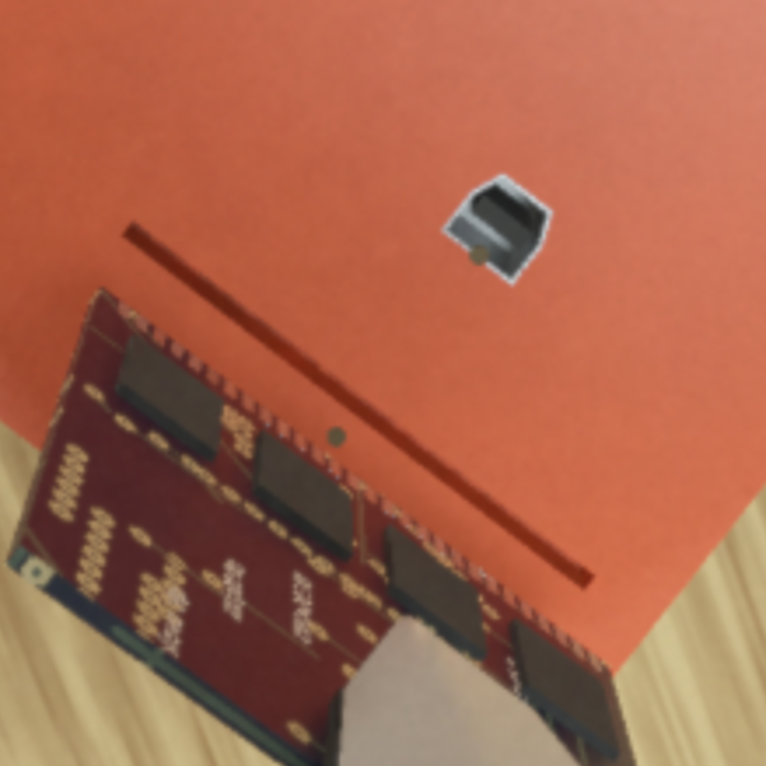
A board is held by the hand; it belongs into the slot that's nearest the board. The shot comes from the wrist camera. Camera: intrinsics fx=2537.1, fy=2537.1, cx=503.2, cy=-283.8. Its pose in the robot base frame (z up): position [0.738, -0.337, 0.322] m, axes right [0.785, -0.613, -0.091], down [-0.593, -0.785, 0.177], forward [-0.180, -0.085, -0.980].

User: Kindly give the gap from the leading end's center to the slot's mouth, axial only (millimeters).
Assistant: 23.7 mm
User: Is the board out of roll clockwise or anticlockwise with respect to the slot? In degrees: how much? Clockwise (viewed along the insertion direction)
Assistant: 0°
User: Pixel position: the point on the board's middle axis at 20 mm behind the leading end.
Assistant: (356, 566)
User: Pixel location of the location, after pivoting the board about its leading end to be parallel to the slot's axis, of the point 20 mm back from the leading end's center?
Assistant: (344, 563)
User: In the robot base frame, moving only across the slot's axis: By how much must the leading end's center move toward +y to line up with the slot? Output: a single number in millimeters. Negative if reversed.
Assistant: 0.0
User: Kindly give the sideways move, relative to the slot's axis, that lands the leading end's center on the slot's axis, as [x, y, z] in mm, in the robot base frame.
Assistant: [-0.2, 0.0, 0.0]
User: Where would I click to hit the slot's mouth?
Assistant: (359, 406)
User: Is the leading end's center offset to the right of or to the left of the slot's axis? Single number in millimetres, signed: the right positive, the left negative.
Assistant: 0.1
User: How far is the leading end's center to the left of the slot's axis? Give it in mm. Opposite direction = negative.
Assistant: -0.1
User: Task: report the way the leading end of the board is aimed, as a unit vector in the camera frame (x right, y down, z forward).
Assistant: [-0.07, -0.04, 1.00]
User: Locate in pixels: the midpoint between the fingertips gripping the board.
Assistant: (389, 761)
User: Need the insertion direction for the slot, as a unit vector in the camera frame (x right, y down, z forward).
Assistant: [-0.02, -0.03, 1.00]
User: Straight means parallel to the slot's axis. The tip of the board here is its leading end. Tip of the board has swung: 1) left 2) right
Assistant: 1
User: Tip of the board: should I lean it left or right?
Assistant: Right.
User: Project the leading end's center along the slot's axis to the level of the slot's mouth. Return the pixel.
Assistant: (360, 405)
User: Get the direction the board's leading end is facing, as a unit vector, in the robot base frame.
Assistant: [-0.21, -0.01, -0.98]
